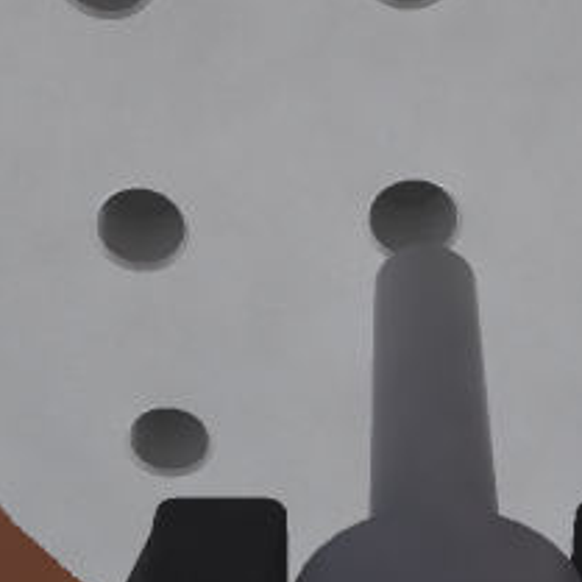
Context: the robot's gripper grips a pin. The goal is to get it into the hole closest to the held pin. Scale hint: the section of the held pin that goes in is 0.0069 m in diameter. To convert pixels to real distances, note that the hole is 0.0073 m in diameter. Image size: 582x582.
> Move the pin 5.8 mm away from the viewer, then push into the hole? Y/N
Yes. It's already straight, so go ahead.
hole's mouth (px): (413, 221)
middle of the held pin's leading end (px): (425, 287)
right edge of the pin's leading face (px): (476, 284)
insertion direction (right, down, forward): [0.00, -0.49, 0.87]
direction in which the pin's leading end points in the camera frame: [0.03, -0.51, 0.86]
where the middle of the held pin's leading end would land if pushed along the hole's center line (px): (413, 158)
